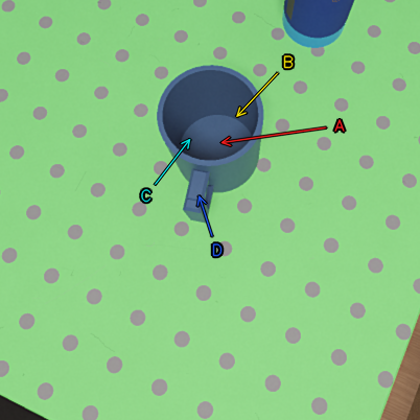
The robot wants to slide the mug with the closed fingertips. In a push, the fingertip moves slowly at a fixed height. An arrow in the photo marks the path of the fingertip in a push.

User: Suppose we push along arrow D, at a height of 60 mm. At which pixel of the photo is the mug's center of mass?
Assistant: (213, 146)

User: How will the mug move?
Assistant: It slides, and turns clockwise by about 10° (seen from above).
